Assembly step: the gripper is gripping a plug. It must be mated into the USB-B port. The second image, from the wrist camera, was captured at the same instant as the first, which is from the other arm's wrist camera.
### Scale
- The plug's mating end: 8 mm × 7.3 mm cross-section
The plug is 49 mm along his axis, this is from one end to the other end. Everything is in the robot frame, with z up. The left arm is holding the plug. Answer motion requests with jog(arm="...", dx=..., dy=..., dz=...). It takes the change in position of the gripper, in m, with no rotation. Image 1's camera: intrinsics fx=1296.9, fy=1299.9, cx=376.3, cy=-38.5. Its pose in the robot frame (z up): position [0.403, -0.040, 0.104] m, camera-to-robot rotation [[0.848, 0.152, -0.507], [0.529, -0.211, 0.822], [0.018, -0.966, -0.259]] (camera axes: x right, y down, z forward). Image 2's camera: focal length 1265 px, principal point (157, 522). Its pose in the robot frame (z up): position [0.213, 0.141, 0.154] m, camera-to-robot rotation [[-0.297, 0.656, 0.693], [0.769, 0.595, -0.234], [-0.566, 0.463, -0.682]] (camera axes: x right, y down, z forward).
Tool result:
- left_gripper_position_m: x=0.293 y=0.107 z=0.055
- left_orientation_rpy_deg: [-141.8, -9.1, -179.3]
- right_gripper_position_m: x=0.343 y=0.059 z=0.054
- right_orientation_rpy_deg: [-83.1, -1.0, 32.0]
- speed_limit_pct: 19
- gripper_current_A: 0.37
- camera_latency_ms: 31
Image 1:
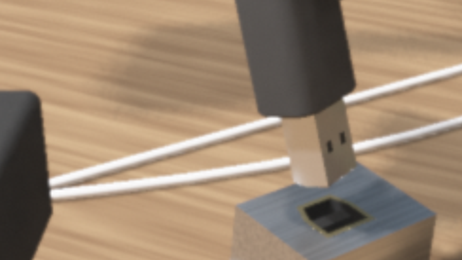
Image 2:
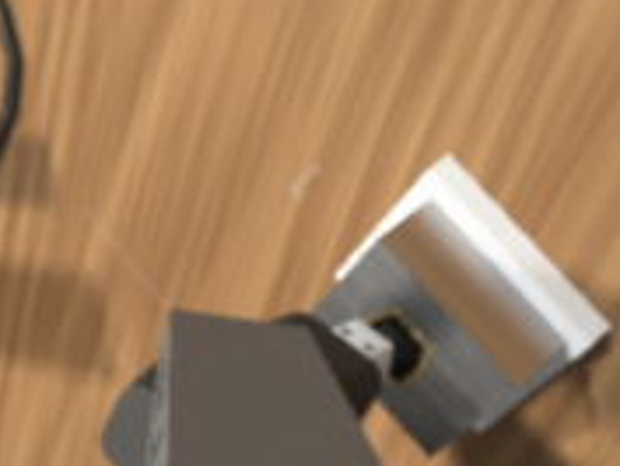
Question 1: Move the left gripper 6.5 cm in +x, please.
jog(arm="left", dx=0.065, dy=0.000, dz=0.000)
